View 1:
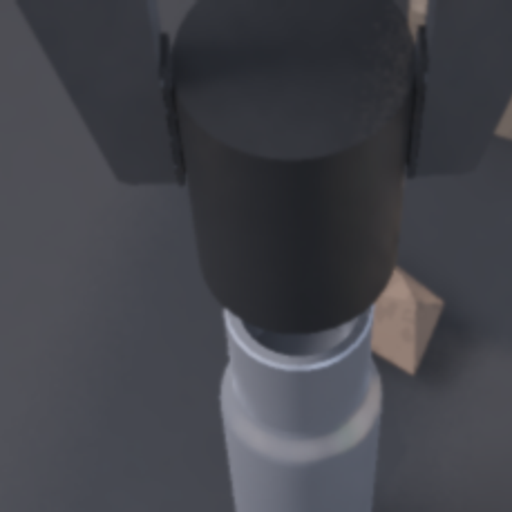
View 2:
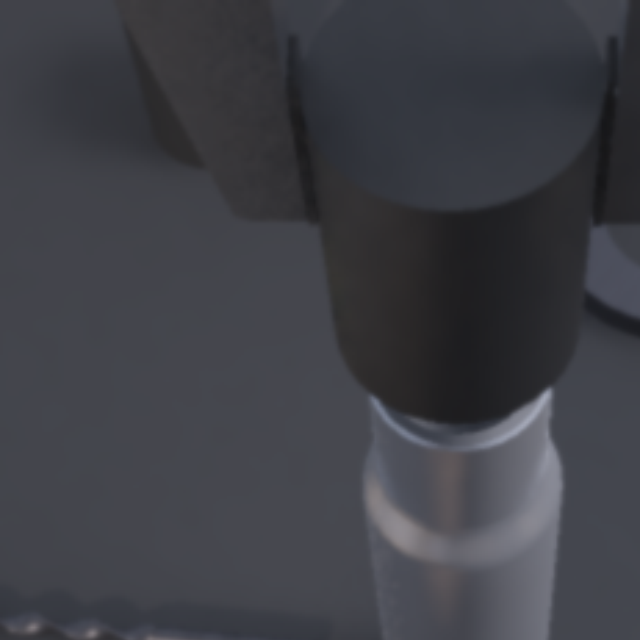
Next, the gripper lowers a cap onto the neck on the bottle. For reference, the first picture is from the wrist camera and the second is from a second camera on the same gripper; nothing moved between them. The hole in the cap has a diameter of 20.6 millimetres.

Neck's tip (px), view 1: [299, 302]
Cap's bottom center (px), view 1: [297, 249]
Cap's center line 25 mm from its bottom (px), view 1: [294, 91]
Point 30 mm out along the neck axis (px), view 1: [295, 131]
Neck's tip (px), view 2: [459, 367]
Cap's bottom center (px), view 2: [457, 318]
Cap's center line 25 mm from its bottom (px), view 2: [453, 124]
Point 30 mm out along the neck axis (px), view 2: [454, 154]
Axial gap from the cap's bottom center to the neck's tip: 9 mm
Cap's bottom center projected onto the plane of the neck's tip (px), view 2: [459, 375]
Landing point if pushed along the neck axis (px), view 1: [298, 295]
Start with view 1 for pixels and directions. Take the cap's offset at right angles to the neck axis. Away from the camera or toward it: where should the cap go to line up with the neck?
Toward it
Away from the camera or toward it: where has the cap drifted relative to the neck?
Away from it
